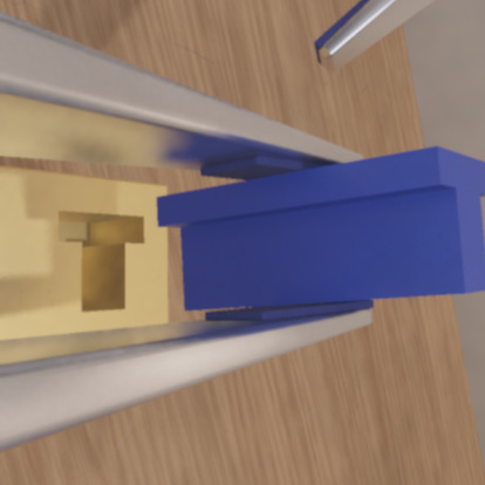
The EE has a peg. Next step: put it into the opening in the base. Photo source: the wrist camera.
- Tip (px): (200, 254)
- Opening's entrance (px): (104, 261)
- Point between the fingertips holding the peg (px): (342, 241)
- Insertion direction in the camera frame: [-0.84, 0.08, 0.54]
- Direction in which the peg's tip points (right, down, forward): [-0.87, 0.11, 0.48]
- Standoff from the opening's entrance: 46.8 mm
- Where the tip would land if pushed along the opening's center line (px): (85, 262)
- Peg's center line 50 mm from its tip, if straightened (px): (371, 242)
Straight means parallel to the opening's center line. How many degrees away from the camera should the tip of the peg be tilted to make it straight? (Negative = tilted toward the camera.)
4°
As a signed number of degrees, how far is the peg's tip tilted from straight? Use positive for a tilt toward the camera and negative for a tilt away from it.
+4°
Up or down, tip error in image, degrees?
Down 2°
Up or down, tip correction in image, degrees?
Up 2°
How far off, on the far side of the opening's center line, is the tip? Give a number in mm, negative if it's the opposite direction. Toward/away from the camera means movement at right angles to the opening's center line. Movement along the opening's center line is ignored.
-5.9
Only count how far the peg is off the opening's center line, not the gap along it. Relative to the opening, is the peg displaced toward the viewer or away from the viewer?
Toward the viewer
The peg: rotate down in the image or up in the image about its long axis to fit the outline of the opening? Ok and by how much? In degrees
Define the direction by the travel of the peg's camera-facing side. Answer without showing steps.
Up, 1°
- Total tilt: 4°
